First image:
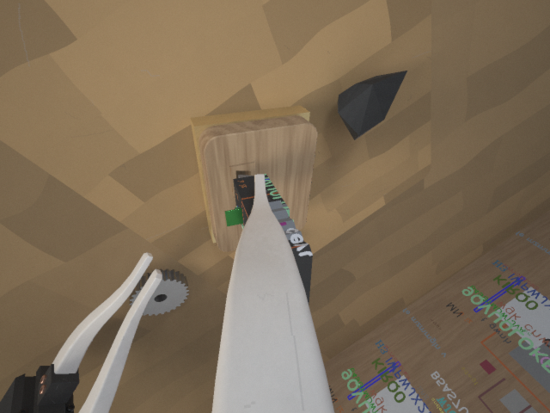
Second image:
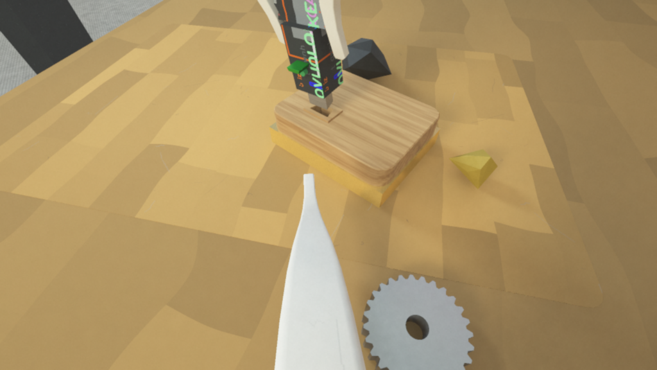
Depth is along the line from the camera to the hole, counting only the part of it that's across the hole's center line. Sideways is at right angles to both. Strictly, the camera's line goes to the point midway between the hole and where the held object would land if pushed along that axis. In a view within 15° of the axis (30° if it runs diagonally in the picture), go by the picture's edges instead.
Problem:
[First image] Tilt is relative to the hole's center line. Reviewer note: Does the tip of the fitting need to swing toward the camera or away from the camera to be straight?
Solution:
The tip needs to swing 7° toward the camera.
